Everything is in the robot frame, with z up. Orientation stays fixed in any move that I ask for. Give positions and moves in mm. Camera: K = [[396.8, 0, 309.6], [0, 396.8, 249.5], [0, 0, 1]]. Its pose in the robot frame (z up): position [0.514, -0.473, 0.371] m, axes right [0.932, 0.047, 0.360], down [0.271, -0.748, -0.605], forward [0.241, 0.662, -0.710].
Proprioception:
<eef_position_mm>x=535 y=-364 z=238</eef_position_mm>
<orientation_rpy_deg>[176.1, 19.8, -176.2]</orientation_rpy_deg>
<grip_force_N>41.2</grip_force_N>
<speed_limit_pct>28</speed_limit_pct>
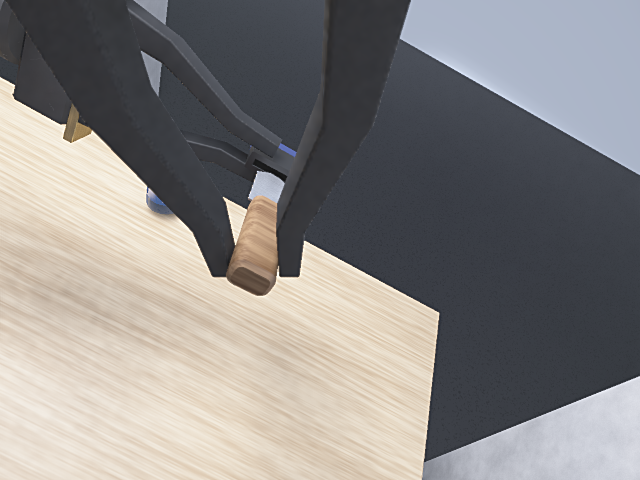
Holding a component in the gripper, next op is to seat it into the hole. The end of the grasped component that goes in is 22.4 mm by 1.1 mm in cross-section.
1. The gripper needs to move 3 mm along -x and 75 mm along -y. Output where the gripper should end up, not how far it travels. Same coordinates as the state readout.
x=532 y=-439 z=238

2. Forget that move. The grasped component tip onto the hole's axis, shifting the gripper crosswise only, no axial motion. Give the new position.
x=533 y=-363 z=240
